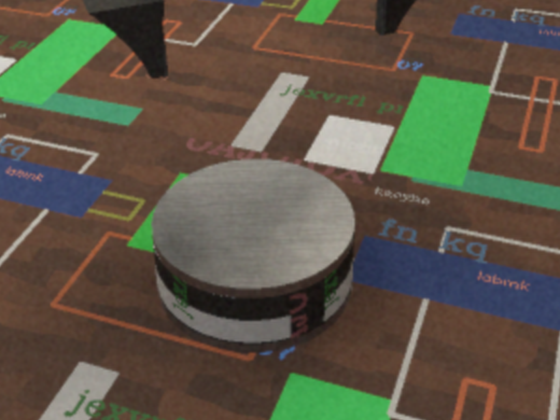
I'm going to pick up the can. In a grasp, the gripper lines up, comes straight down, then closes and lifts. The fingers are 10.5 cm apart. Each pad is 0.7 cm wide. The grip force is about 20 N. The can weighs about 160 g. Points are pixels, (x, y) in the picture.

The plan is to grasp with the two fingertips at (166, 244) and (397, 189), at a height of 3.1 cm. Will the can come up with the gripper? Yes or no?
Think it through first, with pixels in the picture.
Way in: a finger hits the can at (163, 243).
Answer: No
